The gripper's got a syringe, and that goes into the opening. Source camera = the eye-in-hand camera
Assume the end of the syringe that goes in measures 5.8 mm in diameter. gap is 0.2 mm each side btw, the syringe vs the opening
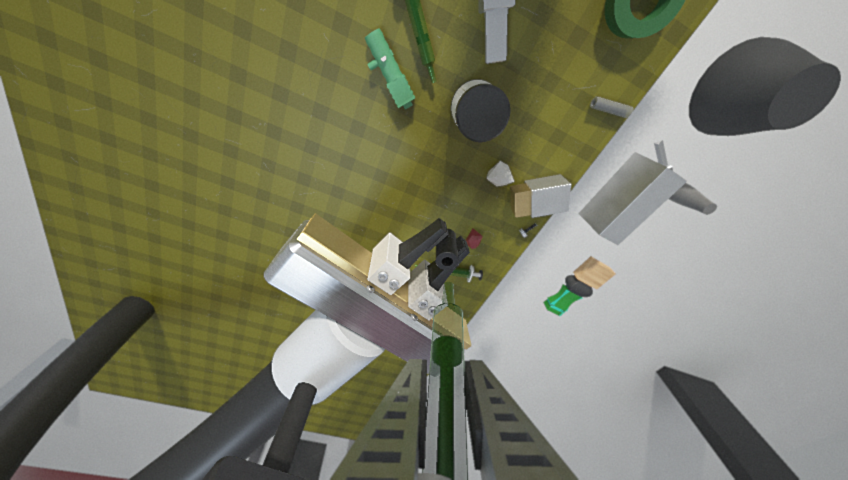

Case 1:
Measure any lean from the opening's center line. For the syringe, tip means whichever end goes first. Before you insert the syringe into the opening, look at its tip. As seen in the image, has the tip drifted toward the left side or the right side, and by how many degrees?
The right side, 3 degrees
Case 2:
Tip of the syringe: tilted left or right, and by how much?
Right by 3°
